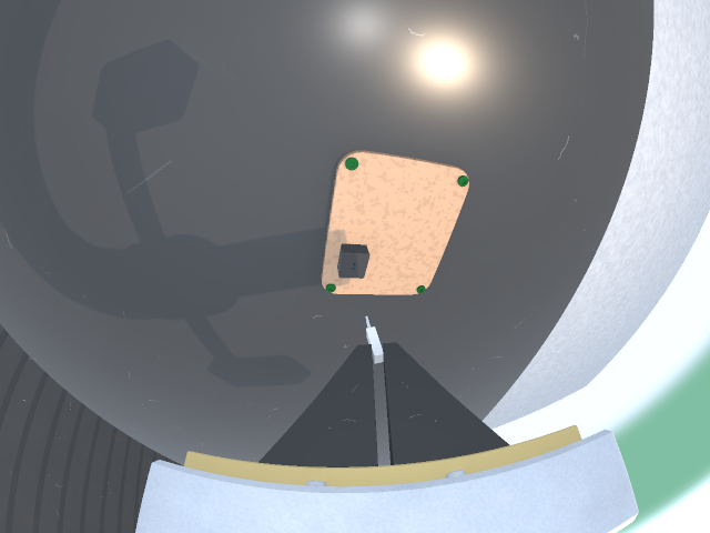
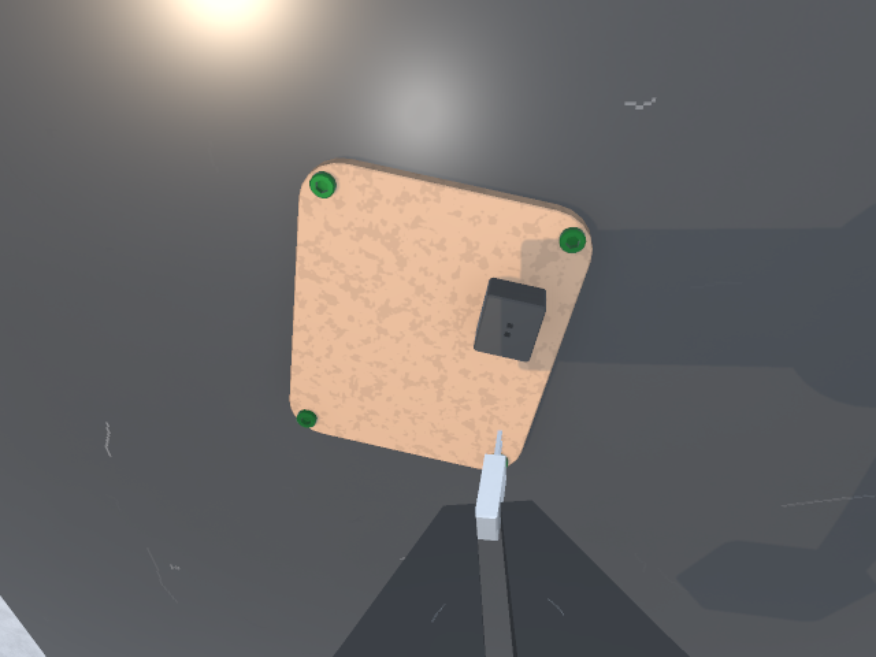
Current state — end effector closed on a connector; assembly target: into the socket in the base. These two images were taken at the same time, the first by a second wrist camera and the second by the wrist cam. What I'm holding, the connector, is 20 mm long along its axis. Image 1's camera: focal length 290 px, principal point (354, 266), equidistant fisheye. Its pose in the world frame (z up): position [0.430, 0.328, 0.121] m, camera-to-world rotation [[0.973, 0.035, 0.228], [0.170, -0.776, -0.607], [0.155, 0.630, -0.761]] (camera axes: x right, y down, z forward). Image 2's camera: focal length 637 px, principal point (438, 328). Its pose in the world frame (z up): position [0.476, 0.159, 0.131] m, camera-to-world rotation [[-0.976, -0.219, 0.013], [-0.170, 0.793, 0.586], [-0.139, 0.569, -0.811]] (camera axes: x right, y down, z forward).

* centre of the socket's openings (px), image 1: (354, 266)
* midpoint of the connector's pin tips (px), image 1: (366, 318)
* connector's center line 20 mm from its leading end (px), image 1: (378, 358)
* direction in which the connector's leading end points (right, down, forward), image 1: [-0.20, -0.61, 0.77]
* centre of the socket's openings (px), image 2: (508, 330)
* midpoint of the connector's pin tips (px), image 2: (500, 437)
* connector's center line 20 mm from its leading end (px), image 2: (486, 527)
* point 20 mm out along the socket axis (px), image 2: (503, 387)
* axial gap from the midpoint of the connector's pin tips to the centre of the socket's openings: 34.1 mm
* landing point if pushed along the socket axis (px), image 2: (509, 330)
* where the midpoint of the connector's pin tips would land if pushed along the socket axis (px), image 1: (353, 266)
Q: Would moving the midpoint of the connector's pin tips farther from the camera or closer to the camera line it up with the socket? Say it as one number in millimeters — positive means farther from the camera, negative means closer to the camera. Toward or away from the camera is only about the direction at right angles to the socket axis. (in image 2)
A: 0.0
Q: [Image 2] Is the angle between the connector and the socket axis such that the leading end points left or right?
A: right
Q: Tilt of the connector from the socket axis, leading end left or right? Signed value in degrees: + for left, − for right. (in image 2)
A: -3
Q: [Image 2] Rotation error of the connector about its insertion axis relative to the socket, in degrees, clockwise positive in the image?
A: -14
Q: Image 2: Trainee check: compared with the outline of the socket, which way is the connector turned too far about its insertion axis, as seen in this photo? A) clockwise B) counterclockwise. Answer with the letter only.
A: B
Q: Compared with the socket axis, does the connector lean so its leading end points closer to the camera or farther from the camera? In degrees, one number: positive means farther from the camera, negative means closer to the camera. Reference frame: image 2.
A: -1
